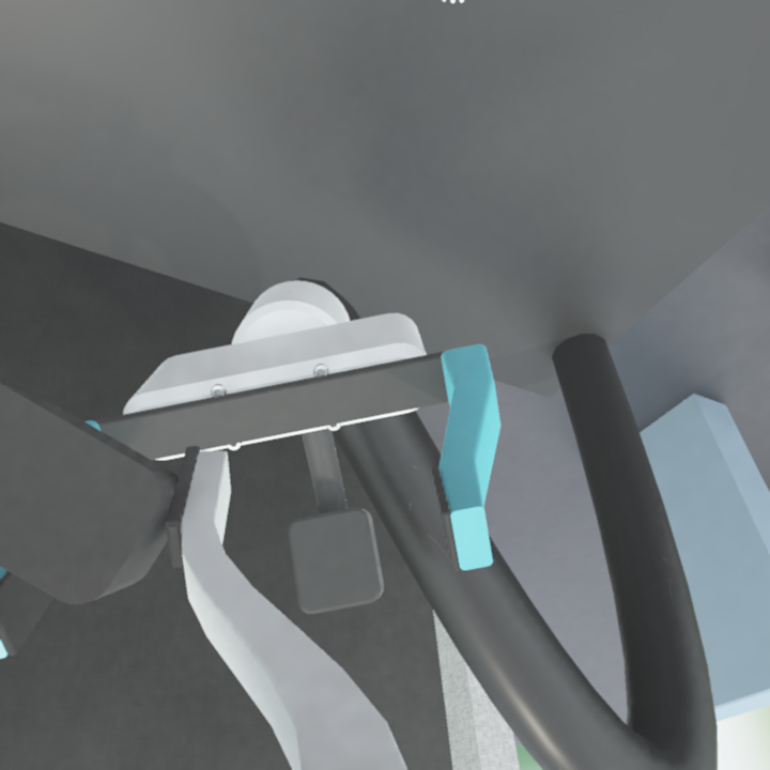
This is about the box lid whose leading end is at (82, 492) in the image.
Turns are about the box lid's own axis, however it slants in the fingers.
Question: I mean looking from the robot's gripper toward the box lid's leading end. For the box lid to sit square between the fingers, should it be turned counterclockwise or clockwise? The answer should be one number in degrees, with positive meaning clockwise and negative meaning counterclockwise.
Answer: -31
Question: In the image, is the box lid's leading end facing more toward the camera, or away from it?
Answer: Away
